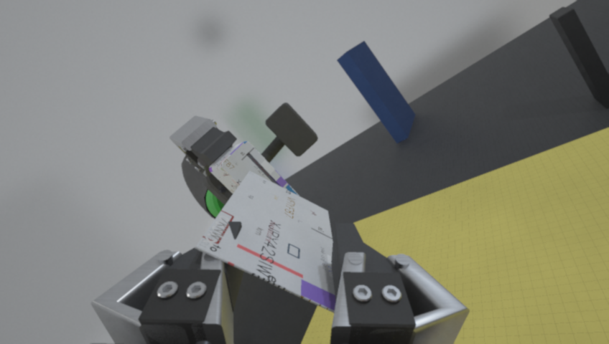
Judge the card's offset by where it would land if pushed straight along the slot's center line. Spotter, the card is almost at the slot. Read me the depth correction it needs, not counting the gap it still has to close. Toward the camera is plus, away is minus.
+4.1 mm

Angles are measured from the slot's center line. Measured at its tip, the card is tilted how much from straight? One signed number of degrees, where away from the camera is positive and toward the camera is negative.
+29.3°

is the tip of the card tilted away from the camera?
yes

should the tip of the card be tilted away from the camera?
no

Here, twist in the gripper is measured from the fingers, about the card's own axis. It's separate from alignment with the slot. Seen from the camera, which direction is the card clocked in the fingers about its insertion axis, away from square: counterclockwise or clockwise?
clockwise

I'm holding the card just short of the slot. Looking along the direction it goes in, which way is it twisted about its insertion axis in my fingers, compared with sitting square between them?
Clockwise

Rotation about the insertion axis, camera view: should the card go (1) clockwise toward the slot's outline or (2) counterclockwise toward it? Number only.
1

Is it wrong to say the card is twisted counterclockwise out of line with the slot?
No

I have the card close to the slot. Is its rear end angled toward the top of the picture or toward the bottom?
Bottom

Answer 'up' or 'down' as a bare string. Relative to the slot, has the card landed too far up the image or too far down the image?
down

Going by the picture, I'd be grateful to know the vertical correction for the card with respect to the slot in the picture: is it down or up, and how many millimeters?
Up, 3.7 mm
